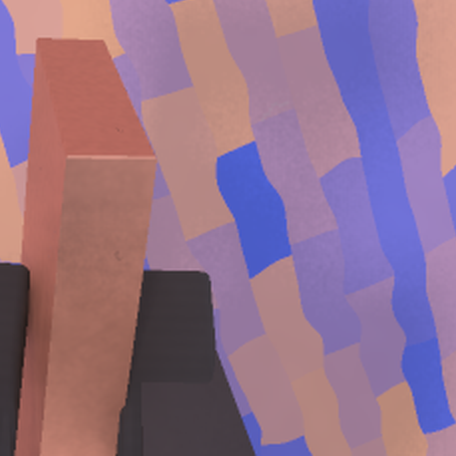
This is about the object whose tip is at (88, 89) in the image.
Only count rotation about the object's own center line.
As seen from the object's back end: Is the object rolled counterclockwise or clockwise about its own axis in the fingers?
Clockwise
